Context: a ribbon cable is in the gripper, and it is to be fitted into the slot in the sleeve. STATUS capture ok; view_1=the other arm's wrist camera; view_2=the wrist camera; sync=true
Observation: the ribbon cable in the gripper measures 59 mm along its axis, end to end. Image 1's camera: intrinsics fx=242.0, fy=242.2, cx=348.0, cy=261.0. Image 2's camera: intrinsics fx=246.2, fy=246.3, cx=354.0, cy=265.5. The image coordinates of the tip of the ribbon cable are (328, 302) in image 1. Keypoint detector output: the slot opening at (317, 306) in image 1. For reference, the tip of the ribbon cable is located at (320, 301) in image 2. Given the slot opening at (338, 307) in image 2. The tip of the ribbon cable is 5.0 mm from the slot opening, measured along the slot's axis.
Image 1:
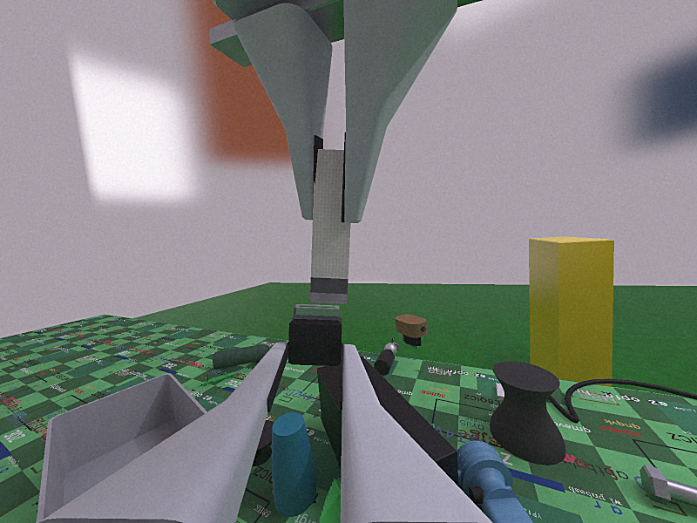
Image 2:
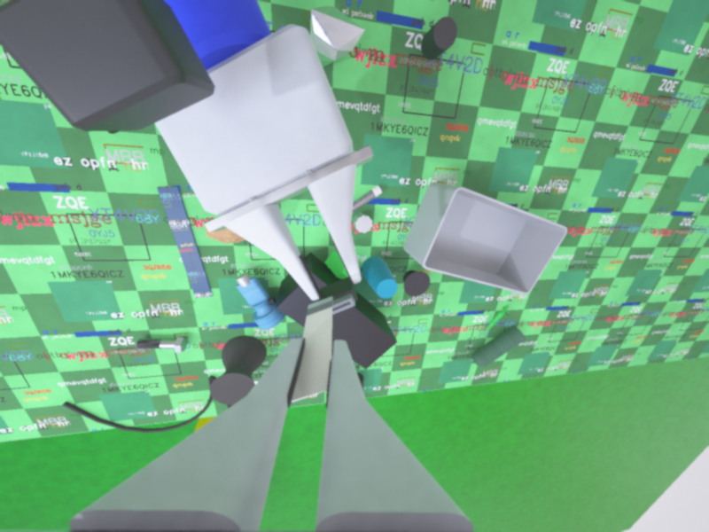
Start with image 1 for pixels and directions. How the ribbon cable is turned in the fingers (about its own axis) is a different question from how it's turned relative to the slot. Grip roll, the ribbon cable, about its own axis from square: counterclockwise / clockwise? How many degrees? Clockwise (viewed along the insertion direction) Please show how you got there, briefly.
Across its tip, its midline runs from (310, 302) to (347, 303)
Square in the fingers, that would run from (313, 300) to (345, 305)
So it's rolled about 25° counterclockwise
Answer: 25° counterclockwise
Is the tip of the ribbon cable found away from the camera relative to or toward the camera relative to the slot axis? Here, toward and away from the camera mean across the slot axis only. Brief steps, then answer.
Image 1: tip at (328, 302), slot at (317, 306)
Image 2: tip at (320, 301), slot at (338, 307)
Let g be the gap along the axis, d the offset away from image 1's camera, and s the offset to the right in image 1
s ≈ 4.7 mm
In image 1 it looks 1.5 mm out along the axis: 0.96 g + 0.28 d - 0.01 s = 1.5
In image 2 it looks -4.0 mm out along the axis: 0.57 g + 0.72 d + 0.39 s = -4.0
Solving: g = 5.2 mm, d = -12.2 mm
Answer: toward
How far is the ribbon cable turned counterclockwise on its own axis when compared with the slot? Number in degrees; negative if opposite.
-2
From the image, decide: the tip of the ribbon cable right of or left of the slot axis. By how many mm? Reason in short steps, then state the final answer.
Tip at (328, 302), slot at (317, 306)
Gap along the axis ≈ 5.0 mm
Pushed straight in, it lands at (328, 315)
Its miss has a component of 11.1 px right
Scale that way ≈ 2.38 px/mm
Offset = 11.1 / 2.38 = 4.7 mm
Answer: 4.7 mm right
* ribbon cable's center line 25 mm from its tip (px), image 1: (330, 239)
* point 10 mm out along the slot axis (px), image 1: (318, 284)
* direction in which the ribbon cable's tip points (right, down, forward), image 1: [-0.05, 0.99, 0.09]
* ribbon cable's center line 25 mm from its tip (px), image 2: (317, 330)
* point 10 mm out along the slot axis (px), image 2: (338, 318)
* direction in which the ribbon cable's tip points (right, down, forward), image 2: [-0.07, -0.43, 0.90]
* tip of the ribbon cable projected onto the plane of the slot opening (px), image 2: (321, 296)
